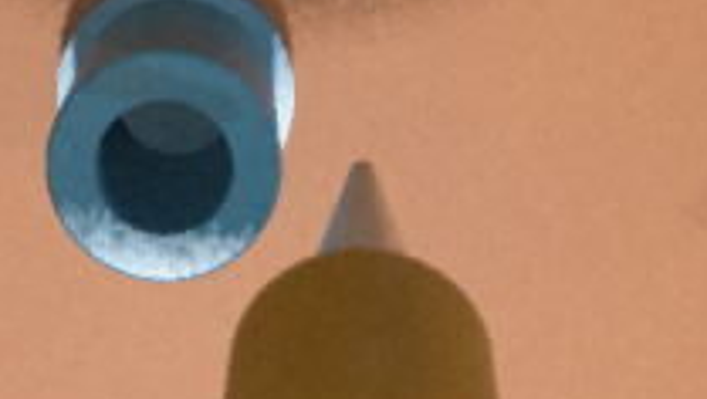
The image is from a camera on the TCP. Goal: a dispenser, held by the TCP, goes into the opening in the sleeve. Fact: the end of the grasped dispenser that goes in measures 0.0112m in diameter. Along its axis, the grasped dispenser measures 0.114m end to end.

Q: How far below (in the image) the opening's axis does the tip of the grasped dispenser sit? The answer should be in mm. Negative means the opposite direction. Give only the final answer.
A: -0.7

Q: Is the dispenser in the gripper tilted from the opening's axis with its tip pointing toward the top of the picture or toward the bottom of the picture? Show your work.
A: Tip at (363, 172)
30 mm back along its center line: (361, 307)
If it were straight, that would be at (385, 250)
The difference has a component of 58.2 px toward the bottom of the picture
At about 13.79 px/mm, that's 58.2 / 13.79 = 4.2 mm
Its rear end leans asin(4.2 / 30) = 8° that way, so its tip points toward the top of the picture
So: Up

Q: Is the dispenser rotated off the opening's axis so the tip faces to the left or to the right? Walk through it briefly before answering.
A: Tip at (363, 172)
30 mm back along its center line: (361, 307)
If it were straight, that would be at (385, 250)
The difference has a component of 23.8 px to the left
At about 14.15 px/mm, that's 23.8 / 14.15 = 1.7 mm
Its rear end leans asin(1.7 / 30) = 3° that way, so its tip points to the right
So: Right

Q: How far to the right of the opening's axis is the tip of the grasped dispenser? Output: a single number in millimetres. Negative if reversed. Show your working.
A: Tip at (363, 172), opening at (164, 168)
Gap along the axis ≈ 7.3 mm
Pushed straight in, it lands at (358, 157)
Its miss has a component of 194.7 px to the right
Scale that way ≈ 11.72 px/mm
Offset = 194.7 / 11.72 = 16.6 mm
So: +16.6
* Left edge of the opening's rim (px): (94, 169)
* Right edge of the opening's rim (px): (233, 167)
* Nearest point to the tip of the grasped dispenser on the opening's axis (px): (161, 184)
